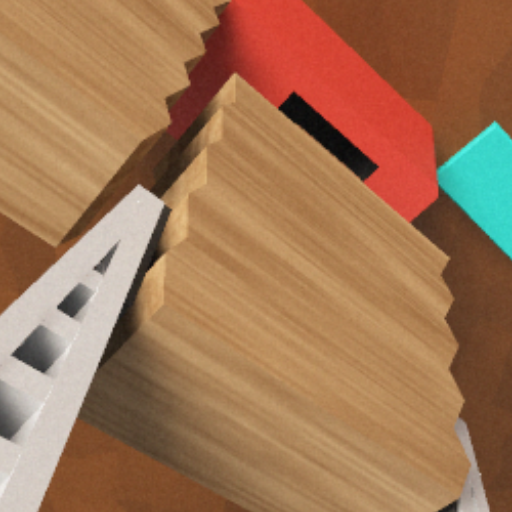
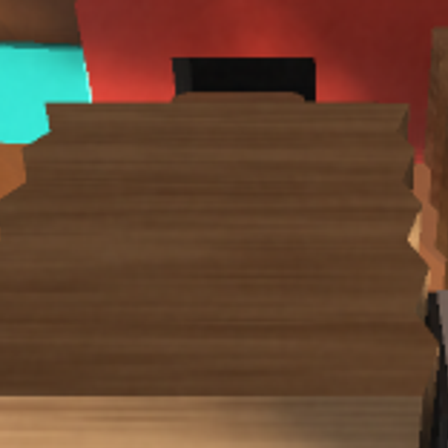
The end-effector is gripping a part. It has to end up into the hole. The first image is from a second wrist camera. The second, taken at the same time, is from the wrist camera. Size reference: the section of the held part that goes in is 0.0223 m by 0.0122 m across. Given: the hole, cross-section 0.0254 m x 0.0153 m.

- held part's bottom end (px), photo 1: (315, 166)
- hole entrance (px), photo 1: (315, 153)
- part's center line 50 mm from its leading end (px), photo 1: (294, 304)
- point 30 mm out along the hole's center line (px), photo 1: (304, 222)
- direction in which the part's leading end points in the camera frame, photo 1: [0.00, -0.67, 0.74]
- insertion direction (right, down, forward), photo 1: [0.00, -0.67, 0.74]
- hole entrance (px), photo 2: (245, 98)
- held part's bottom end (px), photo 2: (242, 117)
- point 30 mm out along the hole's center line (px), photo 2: (233, 184)
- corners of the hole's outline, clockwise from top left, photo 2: (171, 57), (315, 57), (316, 136), (180, 136)
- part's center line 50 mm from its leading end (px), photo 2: (216, 287)
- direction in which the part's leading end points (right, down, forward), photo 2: [0.00, -0.67, 0.74]
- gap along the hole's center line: 7 mm
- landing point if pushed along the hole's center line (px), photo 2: (244, 100)
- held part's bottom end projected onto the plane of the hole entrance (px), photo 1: (317, 152)
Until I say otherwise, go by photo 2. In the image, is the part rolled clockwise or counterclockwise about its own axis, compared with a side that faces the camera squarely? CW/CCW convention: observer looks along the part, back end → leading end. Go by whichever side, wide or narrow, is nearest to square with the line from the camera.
counterclockwise
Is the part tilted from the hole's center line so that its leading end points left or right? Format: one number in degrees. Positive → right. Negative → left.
0
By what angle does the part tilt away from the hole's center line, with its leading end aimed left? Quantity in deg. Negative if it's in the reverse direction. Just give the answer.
0
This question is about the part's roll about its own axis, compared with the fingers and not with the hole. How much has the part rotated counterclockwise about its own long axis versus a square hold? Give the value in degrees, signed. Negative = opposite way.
0
